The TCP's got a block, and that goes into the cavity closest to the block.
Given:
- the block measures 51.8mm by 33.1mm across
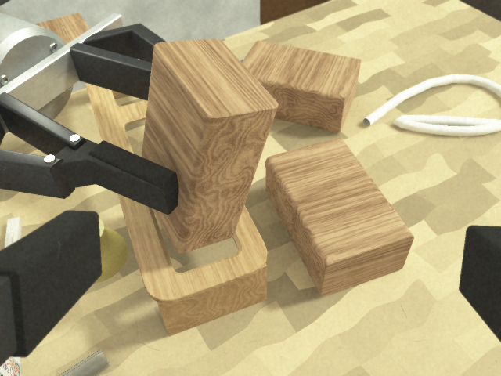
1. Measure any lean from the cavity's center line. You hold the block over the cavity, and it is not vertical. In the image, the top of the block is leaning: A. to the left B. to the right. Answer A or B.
B
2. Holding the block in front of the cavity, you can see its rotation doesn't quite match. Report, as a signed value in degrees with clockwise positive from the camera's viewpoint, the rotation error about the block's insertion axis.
-9.2 degrees
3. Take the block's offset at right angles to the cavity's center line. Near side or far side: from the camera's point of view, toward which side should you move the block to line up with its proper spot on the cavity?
Near side
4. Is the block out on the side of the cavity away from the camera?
Yes
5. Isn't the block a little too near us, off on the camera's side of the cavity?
No
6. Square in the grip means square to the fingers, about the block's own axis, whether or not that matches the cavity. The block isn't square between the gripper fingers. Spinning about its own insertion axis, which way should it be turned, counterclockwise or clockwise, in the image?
counterclockwise
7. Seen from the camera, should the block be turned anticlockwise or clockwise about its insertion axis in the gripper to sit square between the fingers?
Anticlockwise
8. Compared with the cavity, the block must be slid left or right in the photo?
Right
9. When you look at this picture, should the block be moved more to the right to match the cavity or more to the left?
right
